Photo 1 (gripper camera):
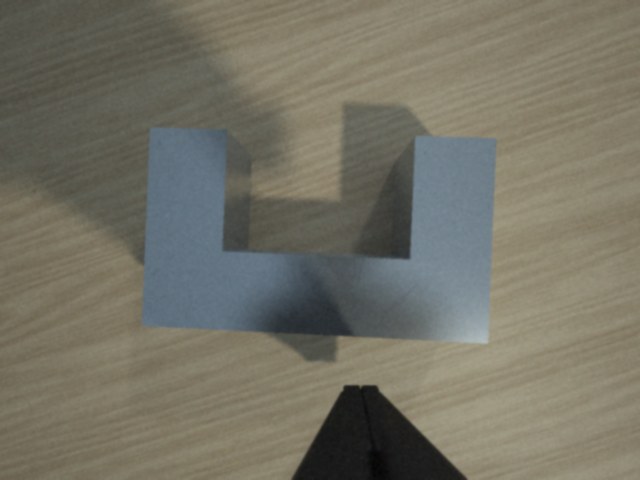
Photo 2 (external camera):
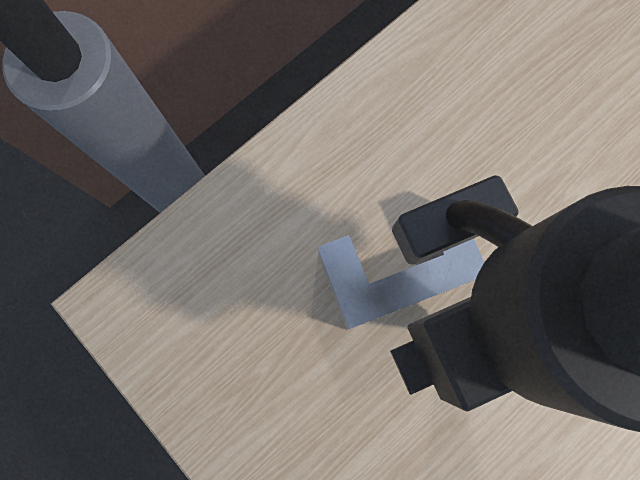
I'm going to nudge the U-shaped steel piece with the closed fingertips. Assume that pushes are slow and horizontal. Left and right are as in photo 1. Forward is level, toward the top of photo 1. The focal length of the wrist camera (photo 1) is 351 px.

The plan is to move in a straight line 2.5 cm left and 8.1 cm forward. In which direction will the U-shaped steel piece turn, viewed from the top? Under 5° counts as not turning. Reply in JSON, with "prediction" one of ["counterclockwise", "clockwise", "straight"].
{"prediction": "straight"}
